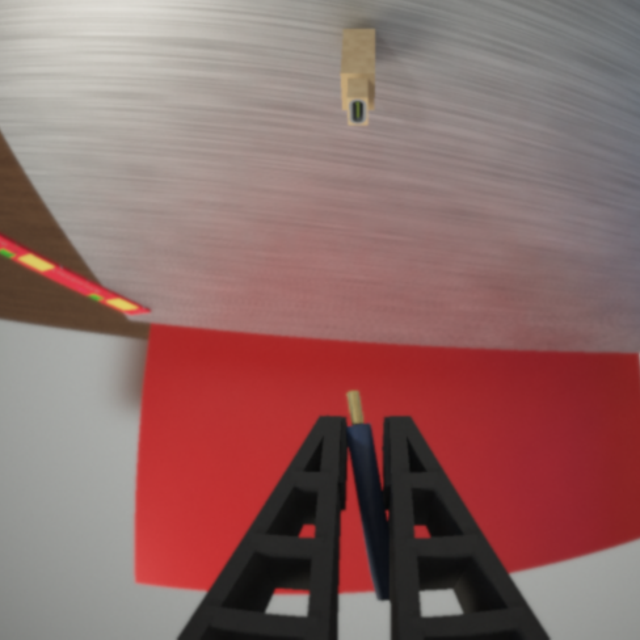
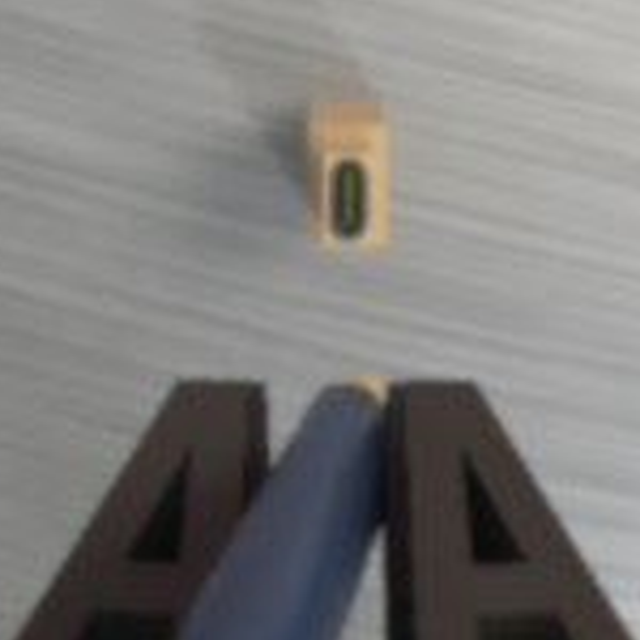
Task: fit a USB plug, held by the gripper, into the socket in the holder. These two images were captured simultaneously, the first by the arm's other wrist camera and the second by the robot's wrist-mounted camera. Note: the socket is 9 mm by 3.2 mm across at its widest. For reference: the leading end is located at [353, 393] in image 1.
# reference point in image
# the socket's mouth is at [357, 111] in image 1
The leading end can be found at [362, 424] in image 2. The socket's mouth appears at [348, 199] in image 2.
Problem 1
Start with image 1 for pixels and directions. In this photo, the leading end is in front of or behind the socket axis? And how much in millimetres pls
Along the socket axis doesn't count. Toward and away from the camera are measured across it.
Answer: 0.2 mm in front
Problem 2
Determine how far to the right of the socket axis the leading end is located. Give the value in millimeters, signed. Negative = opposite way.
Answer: 0.0
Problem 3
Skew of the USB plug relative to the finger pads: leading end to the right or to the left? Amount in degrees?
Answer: 10° left
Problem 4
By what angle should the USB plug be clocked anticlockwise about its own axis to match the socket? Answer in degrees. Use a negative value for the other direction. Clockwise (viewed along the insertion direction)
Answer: 0
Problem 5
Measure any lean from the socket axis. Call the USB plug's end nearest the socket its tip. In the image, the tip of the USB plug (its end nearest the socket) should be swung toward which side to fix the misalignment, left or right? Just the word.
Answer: right
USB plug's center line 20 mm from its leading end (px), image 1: [368, 486]
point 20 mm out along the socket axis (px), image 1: [356, 168]
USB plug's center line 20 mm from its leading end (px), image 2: [312, 537]
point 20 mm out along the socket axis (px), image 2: [350, 237]
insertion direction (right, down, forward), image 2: [0.00, -0.03, 1.00]
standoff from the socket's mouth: 77.0 mm
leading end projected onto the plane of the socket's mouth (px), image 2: [348, 201]
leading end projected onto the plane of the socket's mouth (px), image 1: [357, 111]
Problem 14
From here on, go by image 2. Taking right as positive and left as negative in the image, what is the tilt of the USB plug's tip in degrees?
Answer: 10°
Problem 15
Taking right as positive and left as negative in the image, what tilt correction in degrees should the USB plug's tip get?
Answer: -10°
